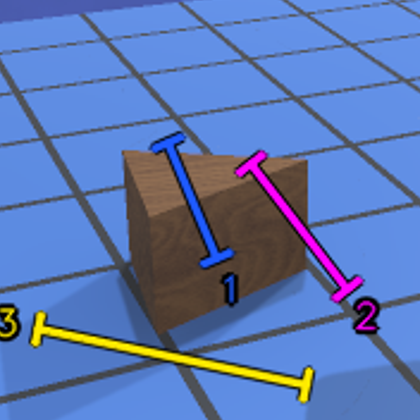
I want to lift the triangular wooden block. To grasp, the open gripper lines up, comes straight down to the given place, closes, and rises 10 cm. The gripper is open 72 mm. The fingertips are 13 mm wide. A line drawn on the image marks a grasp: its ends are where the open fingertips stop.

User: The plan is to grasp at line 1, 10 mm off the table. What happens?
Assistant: A finger hits the triangular wooden block on the way in.
